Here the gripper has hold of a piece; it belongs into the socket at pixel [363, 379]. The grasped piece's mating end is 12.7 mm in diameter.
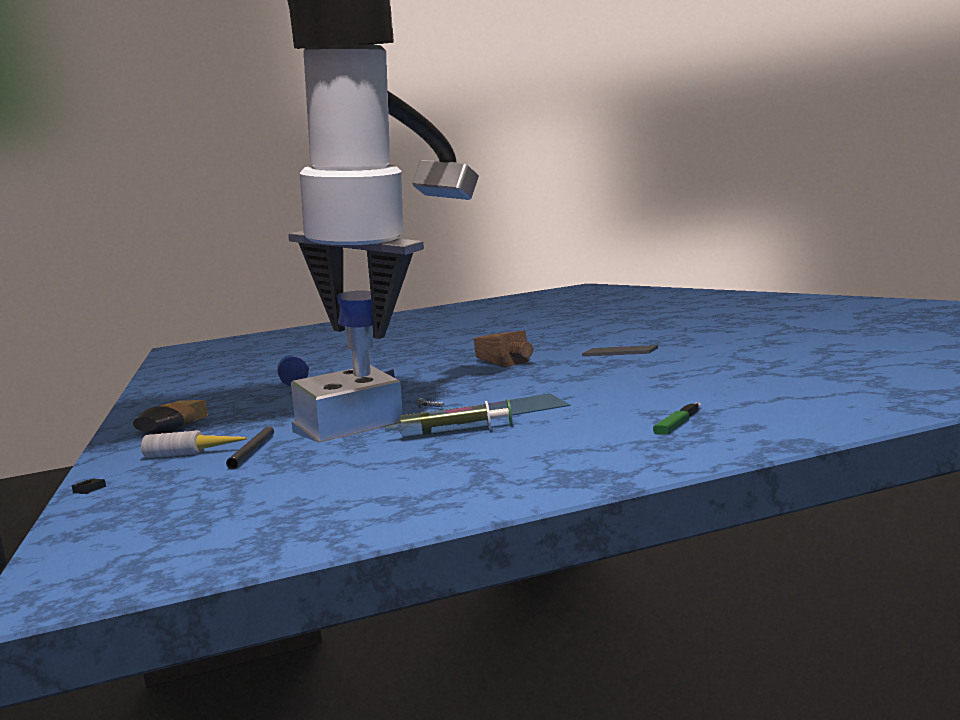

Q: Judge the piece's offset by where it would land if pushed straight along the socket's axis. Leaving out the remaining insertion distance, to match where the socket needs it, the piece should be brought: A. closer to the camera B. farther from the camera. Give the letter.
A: B
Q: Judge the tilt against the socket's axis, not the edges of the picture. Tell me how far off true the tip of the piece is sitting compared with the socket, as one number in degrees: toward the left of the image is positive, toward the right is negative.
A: 1.7°
